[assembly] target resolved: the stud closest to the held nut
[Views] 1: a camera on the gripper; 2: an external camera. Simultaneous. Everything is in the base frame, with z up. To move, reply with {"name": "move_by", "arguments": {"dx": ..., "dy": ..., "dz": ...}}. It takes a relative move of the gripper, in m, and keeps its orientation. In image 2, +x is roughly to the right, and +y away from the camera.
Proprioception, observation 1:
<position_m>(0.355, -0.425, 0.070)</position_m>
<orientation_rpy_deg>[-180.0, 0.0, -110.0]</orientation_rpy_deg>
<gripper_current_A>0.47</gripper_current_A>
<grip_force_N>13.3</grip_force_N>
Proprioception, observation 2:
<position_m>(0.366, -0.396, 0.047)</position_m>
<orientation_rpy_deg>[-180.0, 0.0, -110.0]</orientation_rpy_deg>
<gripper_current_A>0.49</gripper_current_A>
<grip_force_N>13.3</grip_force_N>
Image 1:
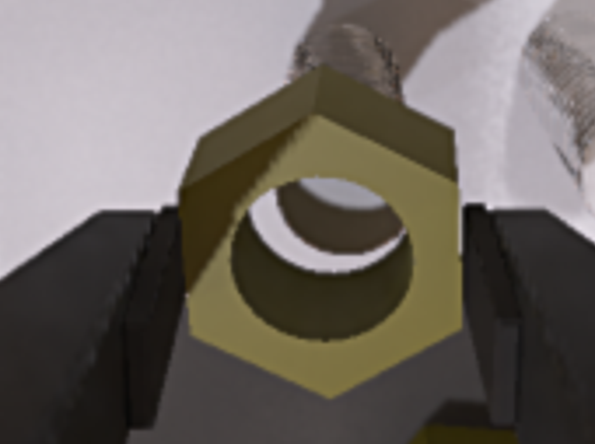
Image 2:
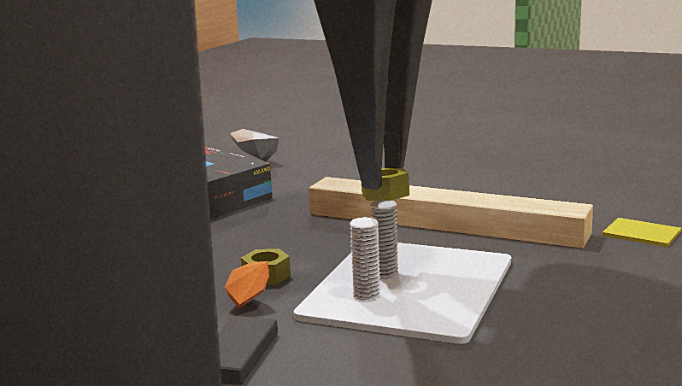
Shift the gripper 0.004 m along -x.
{"name": "move_by", "arguments": {"dx": -0.004, "dy": 0.000, "dz": 0.000}}
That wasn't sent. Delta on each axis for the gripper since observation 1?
(0.011, 0.029, -0.023)
